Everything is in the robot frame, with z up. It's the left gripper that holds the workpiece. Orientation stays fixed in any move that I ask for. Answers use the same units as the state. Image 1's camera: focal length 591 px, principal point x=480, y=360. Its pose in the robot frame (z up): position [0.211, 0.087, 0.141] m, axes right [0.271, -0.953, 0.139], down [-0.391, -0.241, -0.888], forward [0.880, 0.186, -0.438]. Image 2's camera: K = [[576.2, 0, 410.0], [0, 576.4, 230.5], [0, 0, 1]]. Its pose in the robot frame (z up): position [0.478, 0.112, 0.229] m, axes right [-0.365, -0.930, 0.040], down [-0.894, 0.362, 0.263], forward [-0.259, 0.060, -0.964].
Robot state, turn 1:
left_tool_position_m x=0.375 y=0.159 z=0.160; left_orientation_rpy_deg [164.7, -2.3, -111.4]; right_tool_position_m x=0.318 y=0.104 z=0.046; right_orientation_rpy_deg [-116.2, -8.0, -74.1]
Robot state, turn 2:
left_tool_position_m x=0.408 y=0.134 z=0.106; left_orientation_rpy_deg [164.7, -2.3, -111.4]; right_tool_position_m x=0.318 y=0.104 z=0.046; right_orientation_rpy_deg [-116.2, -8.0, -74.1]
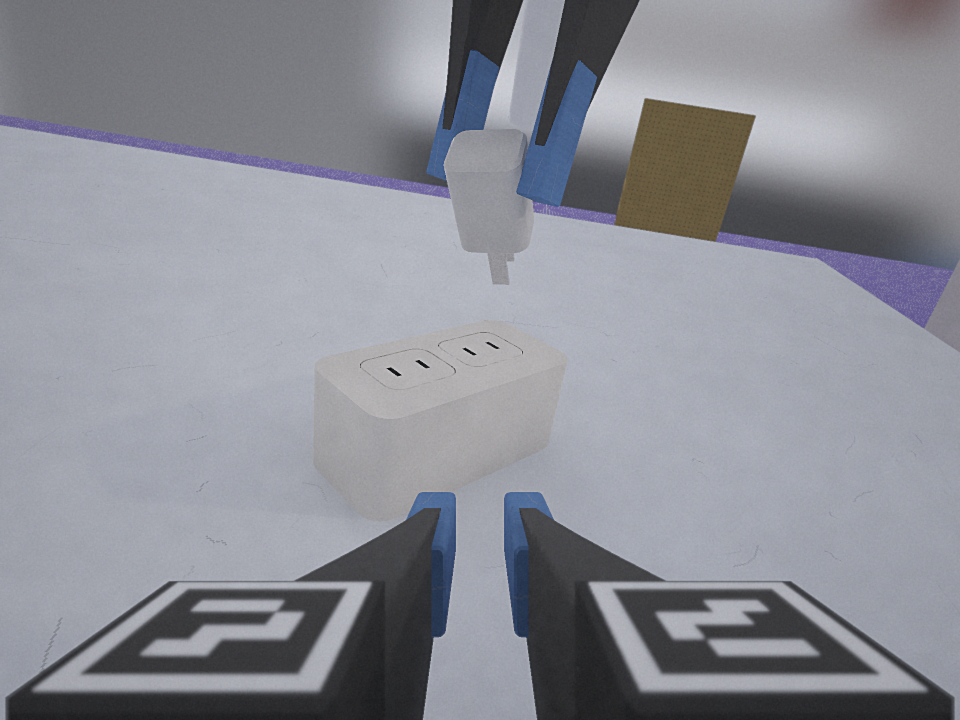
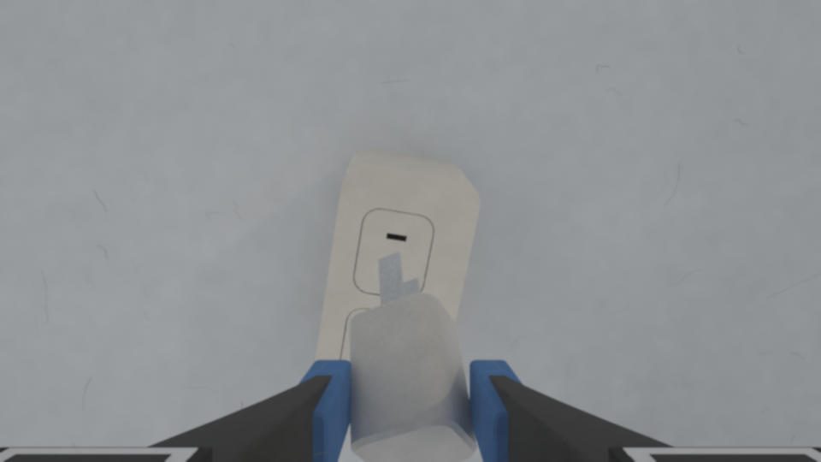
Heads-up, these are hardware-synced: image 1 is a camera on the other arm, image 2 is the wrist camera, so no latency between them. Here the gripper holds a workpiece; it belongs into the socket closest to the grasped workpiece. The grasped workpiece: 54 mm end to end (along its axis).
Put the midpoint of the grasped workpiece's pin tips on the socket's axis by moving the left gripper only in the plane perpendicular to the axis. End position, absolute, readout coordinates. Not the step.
x=0.403 y=0.137 z=0.106
